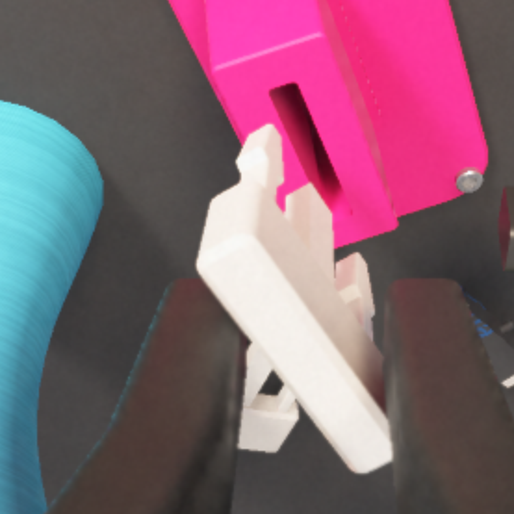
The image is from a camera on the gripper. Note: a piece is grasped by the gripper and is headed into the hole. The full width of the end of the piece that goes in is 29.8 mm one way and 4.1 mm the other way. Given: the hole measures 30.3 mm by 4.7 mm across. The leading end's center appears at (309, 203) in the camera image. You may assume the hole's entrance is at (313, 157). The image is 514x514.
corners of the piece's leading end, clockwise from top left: (246, 136), (271, 122), (367, 266), (344, 278)
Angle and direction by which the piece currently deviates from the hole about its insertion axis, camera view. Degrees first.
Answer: 12° counterclockwise
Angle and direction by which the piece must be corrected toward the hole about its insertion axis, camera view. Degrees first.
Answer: 12° clockwise
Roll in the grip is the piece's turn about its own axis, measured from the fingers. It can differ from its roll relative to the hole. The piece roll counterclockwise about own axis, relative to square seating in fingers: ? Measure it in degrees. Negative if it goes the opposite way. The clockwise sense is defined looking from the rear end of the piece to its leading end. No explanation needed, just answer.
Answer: 32
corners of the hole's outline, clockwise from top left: (266, 90), (296, 80), (354, 215), (328, 223)
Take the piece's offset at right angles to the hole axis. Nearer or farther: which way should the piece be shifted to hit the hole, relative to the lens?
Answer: Farther
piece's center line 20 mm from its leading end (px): (308, 267)
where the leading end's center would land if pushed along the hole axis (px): (297, 138)
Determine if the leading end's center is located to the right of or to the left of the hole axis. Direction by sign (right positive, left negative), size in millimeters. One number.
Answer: -2
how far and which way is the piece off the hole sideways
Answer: 2 mm left
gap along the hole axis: 15 mm
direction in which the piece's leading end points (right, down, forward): [-0.08, -0.45, 0.89]
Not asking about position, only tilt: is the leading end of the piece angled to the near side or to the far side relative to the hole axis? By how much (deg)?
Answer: 20 degrees to the far side
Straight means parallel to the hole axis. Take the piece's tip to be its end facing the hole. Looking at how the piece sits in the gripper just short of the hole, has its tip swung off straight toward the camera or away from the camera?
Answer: Its tip has swung 20° away from the camera.
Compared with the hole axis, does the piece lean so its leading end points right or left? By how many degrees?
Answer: 4 degrees right
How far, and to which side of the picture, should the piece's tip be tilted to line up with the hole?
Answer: 4° to the left
